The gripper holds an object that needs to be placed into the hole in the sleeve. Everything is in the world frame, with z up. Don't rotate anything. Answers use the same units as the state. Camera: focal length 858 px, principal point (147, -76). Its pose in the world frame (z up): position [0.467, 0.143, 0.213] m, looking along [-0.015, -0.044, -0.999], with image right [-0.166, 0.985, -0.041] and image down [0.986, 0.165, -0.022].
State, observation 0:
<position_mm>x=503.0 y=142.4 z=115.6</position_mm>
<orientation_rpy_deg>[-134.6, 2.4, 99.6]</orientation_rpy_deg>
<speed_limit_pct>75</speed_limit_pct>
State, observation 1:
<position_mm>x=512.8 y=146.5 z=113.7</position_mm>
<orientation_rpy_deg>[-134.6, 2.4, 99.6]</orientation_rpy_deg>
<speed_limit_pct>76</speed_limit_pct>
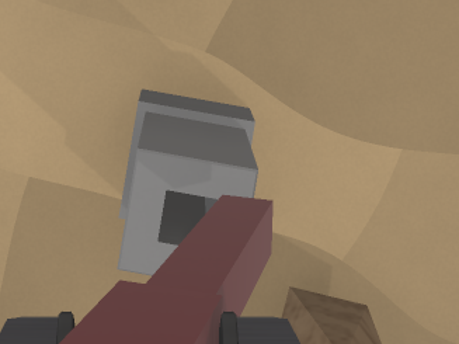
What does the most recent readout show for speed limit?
76%
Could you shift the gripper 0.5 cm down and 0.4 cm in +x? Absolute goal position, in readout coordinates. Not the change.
x=516.8 y=146.5 z=108.7
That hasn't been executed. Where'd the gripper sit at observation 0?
x=503.0 y=142.4 z=115.6
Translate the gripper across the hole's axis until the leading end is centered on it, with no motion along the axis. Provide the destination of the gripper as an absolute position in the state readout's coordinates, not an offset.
x=517.2 y=137.0 z=113.7
